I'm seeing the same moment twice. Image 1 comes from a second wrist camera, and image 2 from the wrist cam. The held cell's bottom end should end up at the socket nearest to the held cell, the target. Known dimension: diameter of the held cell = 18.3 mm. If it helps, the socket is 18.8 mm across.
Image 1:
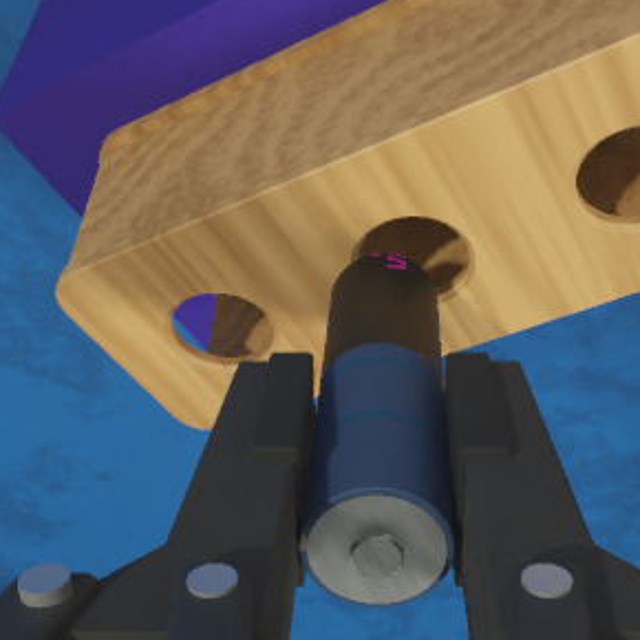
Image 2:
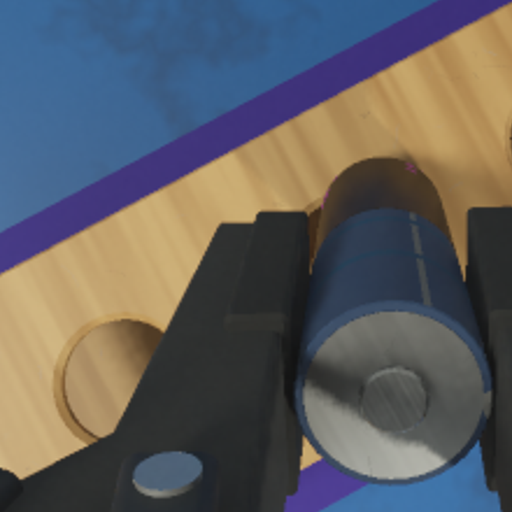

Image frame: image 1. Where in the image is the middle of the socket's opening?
[413, 264]
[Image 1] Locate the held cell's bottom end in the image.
[384, 301]
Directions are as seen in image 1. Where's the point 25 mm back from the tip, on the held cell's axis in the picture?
[382, 376]
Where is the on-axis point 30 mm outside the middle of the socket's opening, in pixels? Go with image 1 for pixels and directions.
[413, 401]
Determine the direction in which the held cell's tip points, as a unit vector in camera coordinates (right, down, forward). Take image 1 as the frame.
[0.02, -0.52, 0.85]
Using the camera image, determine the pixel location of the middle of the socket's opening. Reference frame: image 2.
[350, 259]
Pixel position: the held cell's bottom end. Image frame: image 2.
[382, 216]
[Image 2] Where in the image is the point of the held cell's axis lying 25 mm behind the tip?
[385, 266]
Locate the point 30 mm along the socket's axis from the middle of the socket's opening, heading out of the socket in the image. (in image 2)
[347, 255]
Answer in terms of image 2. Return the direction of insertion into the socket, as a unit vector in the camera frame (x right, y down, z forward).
[-0.02, 0.08, 1.00]
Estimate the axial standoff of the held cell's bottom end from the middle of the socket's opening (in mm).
2.6 mm
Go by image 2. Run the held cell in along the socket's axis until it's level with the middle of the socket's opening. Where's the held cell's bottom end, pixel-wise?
[381, 217]
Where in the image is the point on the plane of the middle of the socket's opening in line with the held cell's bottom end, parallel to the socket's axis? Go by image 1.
[384, 291]
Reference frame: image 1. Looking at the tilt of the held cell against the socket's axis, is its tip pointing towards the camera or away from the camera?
away
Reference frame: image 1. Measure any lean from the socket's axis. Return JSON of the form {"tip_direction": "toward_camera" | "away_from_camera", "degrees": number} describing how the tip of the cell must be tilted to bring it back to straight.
{"tip_direction": "toward_camera", "degrees": 18}
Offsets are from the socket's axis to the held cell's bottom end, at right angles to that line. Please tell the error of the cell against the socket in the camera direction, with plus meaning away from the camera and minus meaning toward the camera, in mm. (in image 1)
+6.3 mm
